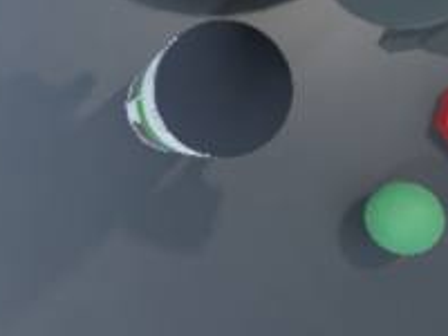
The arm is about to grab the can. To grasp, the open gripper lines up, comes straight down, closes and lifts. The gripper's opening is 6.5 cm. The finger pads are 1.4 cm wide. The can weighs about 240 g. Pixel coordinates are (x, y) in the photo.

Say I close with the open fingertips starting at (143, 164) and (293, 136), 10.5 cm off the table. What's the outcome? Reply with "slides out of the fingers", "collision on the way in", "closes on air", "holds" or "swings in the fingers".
slides out of the fingers
